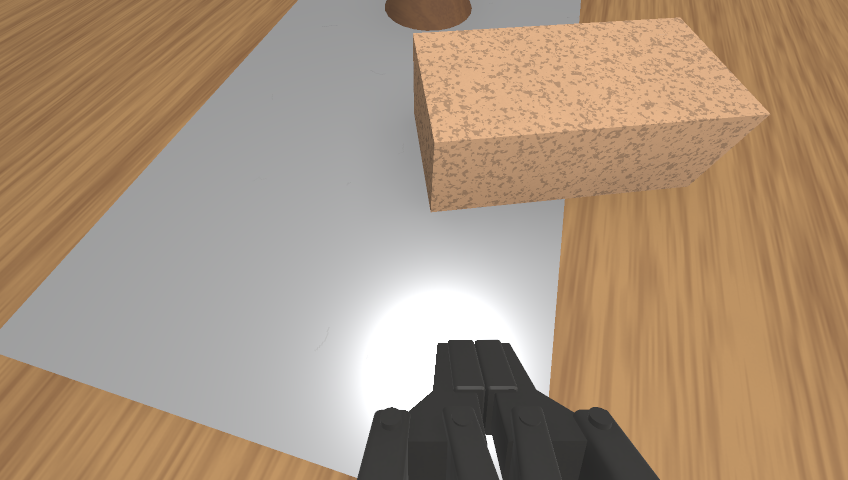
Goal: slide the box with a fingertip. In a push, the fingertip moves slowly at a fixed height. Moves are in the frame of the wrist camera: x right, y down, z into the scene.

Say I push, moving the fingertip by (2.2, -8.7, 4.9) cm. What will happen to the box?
It slides, and turns clockwise by about 15° (seen from above).

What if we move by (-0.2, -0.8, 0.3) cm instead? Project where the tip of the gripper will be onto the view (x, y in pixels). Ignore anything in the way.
(465, 330)

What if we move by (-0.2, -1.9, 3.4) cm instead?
(455, 284)

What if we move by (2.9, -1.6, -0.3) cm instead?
(573, 310)
